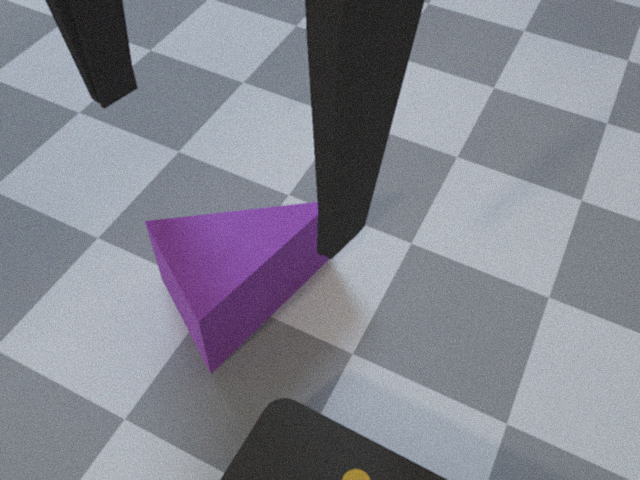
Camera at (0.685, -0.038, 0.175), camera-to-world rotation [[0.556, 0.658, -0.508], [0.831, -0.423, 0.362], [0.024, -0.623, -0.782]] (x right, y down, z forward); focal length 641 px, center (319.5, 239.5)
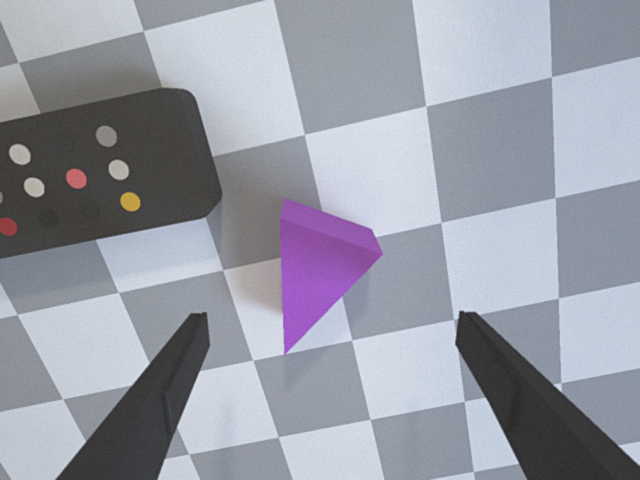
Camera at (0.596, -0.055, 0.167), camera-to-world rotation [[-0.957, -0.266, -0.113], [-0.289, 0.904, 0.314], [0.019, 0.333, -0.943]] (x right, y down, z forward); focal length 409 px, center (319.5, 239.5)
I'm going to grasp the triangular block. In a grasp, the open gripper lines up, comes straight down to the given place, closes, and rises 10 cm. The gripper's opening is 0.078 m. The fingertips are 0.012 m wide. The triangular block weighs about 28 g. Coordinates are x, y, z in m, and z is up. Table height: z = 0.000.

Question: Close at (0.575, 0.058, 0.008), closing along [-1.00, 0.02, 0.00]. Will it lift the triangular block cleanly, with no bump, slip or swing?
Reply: No
